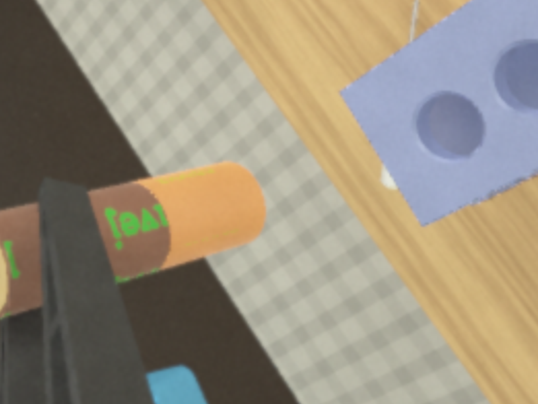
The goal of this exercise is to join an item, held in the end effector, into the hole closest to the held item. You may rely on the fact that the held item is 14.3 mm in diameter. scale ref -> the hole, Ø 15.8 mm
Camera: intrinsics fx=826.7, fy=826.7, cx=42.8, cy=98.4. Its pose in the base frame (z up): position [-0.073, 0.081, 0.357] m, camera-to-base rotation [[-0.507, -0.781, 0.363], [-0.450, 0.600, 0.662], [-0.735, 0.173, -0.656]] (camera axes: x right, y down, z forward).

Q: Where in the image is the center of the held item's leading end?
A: (234, 202)

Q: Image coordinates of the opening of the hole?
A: (447, 127)

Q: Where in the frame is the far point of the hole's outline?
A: (416, 136)

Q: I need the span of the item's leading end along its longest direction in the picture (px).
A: 84 px

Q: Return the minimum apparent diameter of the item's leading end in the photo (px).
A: 59 px

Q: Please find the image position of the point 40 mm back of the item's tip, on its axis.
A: (42, 252)

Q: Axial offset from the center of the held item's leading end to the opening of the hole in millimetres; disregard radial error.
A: 85 mm

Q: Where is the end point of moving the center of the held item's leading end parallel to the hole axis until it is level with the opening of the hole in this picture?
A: (458, 135)

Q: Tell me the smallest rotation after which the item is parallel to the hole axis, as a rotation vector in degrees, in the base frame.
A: [5, -3, 0]

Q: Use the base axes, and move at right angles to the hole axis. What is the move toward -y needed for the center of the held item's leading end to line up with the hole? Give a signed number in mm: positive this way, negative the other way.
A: -1

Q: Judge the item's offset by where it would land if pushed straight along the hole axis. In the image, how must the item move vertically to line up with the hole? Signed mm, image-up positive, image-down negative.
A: +3 mm

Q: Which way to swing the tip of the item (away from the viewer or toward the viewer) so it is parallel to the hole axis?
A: away

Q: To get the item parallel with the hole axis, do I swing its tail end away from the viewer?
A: no

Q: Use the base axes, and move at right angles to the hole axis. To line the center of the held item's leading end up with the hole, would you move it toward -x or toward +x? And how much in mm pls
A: +x, 3 mm

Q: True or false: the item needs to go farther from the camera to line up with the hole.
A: True

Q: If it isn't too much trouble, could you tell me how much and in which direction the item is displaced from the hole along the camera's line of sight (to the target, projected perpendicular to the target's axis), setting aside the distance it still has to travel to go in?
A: 2 mm toward the camera
